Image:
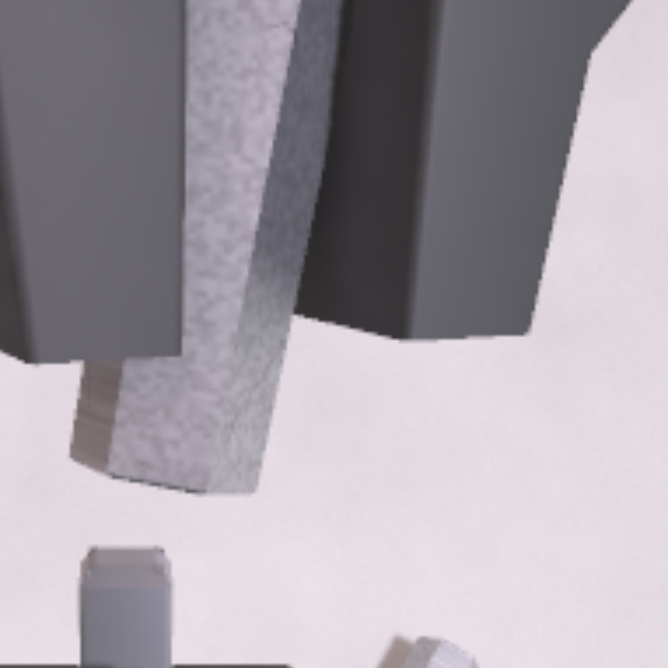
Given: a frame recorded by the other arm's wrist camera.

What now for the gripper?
Tilt the gripped adapter's tail end 10 deg left and 6 deg towards the camera, pivoting on its leading end. Twist it 24 deg clockwise, as seen from its tail end. Shift the gripped adapter 0.002 m left and 0.002 m towards the camera. Then guide it straight on.
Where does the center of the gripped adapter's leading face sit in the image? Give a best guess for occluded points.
(161, 477)
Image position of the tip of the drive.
(125, 555)
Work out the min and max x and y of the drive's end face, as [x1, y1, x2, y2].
[86, 545, 164, 567]
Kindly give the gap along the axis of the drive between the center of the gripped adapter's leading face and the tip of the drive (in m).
0.005
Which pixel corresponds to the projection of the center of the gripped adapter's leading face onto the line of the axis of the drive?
(125, 485)
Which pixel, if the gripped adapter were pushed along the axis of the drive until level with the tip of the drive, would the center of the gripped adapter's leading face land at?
(161, 546)
